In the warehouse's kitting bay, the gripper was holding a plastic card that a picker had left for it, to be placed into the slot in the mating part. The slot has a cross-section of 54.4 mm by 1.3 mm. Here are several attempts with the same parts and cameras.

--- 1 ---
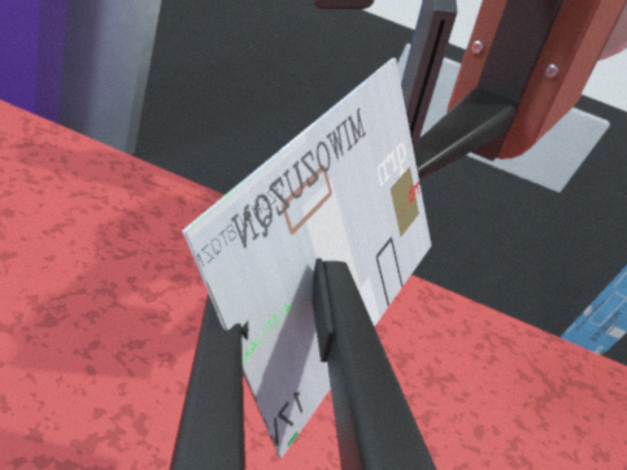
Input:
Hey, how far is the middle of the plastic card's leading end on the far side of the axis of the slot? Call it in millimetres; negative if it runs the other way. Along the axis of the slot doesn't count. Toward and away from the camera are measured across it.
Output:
-3.3
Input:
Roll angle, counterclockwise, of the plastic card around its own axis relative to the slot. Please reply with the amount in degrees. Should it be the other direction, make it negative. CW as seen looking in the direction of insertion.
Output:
26.3
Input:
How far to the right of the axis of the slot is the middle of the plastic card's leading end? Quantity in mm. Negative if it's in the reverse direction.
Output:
-0.8
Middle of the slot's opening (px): (417, 110)
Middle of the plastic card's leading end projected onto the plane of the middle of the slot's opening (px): (414, 101)
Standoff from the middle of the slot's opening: 34.1 mm

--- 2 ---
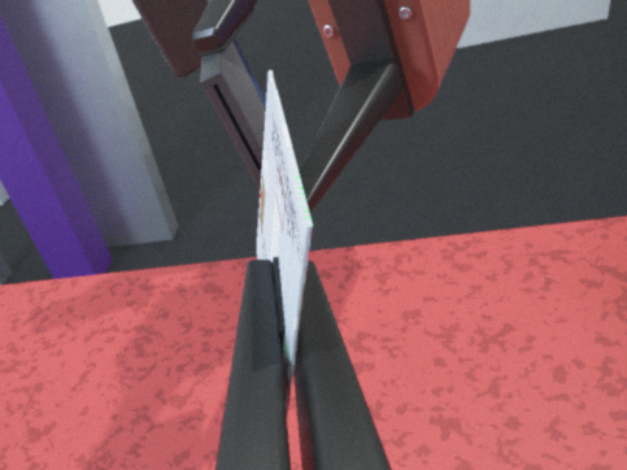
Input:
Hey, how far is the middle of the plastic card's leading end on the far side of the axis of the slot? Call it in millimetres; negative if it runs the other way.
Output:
-2.4
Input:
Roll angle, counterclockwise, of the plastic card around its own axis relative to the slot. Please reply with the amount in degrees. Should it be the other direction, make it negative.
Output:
-28.2
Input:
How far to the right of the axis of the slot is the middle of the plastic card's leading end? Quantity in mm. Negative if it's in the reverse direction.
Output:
2.2
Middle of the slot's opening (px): (255, 161)
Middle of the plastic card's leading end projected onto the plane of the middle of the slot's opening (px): (262, 153)
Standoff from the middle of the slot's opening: 7.2 mm

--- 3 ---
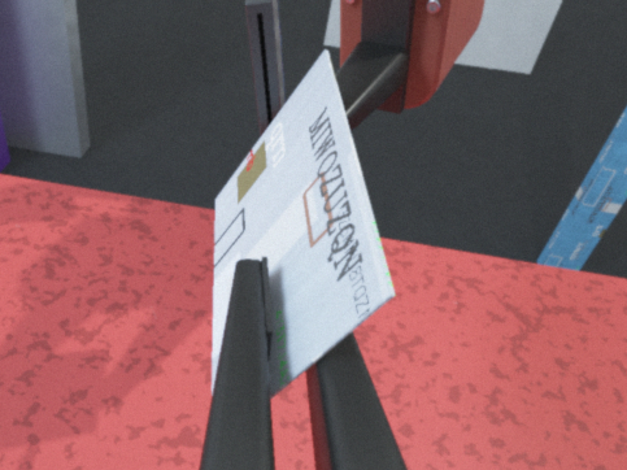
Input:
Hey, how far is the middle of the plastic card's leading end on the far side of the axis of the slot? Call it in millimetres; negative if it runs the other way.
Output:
4.6
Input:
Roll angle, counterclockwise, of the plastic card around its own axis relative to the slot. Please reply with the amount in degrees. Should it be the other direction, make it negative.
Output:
-39.6
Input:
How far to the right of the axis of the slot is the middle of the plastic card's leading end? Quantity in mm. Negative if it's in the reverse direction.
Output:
-0.8
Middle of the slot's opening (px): (269, 112)
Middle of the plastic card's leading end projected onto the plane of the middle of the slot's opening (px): (266, 126)
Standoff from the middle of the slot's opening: 2.7 mm

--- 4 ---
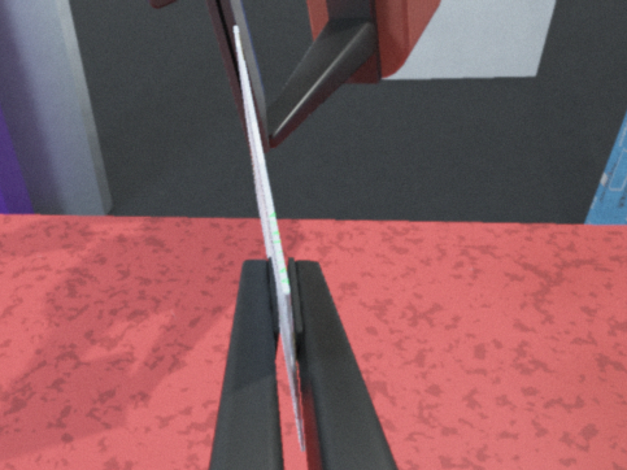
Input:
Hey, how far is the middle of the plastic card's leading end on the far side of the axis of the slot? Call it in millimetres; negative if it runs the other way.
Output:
4.2
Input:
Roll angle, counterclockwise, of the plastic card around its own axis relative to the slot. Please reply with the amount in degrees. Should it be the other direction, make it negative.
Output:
-7.4
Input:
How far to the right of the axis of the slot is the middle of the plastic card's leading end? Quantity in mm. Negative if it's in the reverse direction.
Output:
2.7
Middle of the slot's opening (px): (237, 70)
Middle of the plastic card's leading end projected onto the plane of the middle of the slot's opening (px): (246, 83)
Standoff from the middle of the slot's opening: 23.3 mm

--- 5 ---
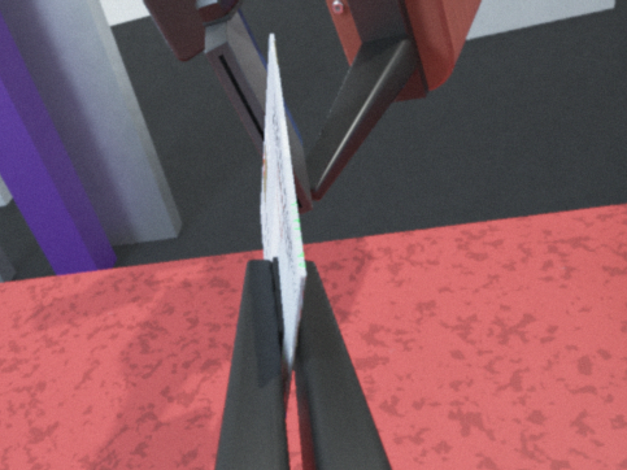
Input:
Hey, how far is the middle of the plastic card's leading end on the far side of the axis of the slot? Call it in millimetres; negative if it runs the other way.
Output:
-2.5
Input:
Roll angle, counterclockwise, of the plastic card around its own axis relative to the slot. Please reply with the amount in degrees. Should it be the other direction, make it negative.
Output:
-27.3
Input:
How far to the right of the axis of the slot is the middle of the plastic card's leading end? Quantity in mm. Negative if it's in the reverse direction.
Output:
0.6
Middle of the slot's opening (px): (264, 139)
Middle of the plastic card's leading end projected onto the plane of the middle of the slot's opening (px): (266, 131)
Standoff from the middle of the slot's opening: 0.6 mm

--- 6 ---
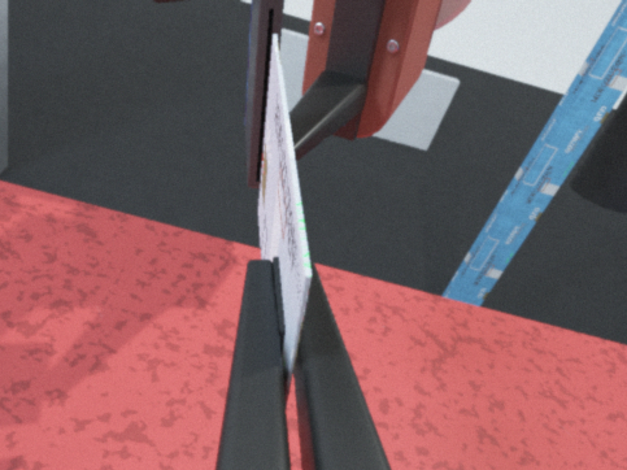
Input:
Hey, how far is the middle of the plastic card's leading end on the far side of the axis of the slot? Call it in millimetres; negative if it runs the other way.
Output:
0.0
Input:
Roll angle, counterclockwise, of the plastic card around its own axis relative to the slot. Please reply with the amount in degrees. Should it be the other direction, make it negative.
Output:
0.0
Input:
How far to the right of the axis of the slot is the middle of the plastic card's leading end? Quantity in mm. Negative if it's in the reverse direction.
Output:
0.0
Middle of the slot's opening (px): (263, 105)
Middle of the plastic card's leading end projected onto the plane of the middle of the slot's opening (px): (263, 105)
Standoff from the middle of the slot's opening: 15.6 mm

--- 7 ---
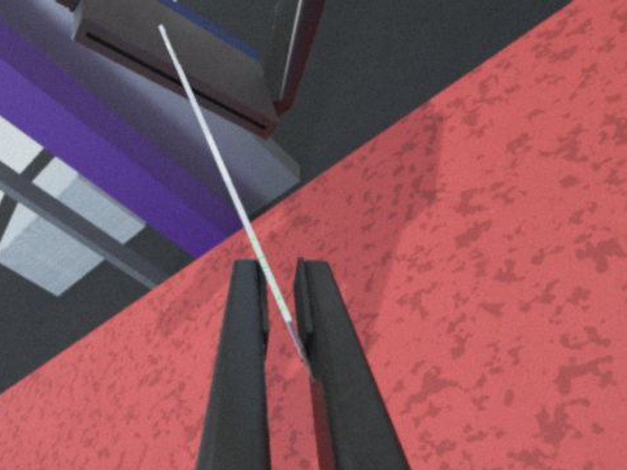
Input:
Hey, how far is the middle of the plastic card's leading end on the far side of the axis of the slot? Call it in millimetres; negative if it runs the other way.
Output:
6.8
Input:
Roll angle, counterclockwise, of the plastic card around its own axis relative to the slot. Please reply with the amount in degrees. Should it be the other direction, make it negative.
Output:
-38.5
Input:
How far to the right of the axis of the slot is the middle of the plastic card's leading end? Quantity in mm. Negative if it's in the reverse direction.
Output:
2.6
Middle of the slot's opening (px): (183, 85)
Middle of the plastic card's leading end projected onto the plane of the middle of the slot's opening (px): (197, 106)
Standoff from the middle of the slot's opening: 3.6 mm

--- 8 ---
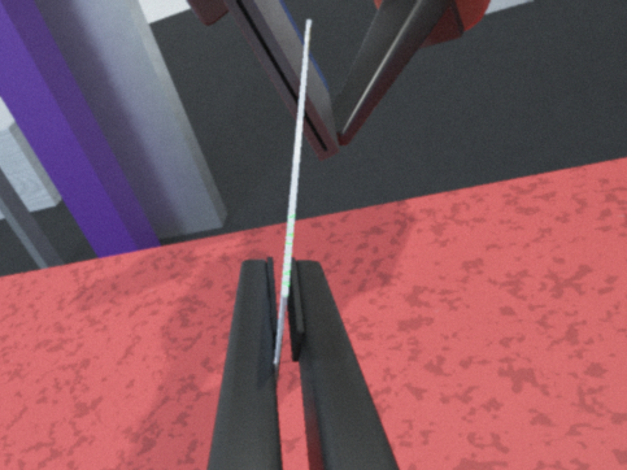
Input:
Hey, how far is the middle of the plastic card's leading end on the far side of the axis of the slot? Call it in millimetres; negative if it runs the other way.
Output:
7.8
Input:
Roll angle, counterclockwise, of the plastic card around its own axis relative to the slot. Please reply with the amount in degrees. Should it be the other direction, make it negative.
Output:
-32.3
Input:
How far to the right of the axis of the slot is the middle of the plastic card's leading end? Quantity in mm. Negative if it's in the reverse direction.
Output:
3.1
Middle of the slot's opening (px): (283, 78)
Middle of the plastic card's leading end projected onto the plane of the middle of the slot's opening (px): (297, 102)
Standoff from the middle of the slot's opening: 9.1 mm
